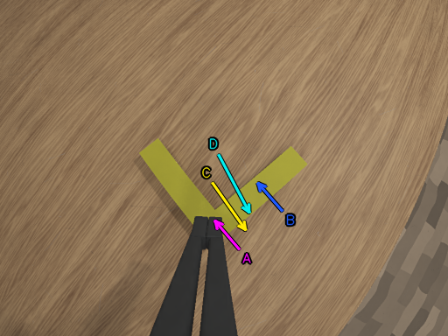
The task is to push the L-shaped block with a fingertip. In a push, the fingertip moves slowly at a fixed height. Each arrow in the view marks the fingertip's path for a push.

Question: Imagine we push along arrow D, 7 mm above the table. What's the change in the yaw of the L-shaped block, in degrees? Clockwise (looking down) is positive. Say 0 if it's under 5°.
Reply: 18
